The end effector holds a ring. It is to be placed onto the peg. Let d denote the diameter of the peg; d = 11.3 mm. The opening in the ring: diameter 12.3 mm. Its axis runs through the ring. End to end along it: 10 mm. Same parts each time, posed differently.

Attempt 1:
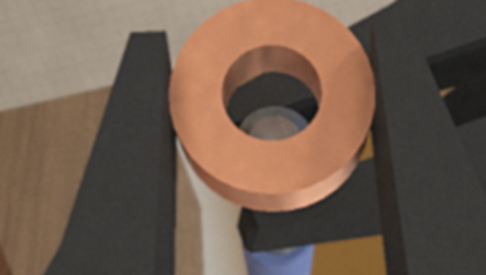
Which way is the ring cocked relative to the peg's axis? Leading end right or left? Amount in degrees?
Right, 0.2°
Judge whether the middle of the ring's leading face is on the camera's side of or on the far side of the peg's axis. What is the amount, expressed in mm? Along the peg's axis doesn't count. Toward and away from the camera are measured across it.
Far side, 0.4 mm
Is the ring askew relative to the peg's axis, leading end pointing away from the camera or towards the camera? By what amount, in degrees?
Towards, 0.2°
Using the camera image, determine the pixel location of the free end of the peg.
[274, 141]
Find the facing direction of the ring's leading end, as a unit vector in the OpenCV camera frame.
[0.04, 0.37, 0.93]

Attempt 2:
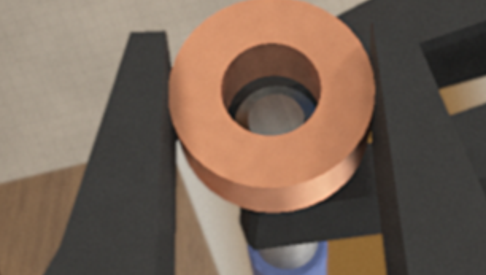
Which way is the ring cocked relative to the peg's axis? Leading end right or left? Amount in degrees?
0.0°
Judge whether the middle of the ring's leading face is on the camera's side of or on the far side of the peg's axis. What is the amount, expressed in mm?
Camera's side, 0.2 mm
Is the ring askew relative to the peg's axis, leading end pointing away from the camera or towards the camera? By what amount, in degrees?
Towards, 0.5°
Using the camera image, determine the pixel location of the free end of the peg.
[276, 120]
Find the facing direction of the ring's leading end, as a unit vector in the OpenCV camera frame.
[0.06, 0.45, 0.89]

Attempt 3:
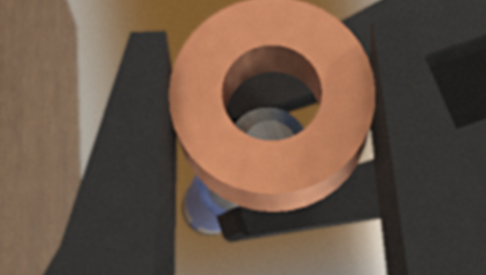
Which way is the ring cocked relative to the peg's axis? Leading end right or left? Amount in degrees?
Right, 6.8°
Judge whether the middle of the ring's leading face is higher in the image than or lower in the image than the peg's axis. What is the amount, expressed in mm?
Higher, 3.8 mm
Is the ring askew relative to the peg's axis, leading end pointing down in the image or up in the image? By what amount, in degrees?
Down, 9.5°
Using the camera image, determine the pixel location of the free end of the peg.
[270, 148]
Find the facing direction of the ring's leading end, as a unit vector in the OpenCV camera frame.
[0.04, 0.37, 0.93]
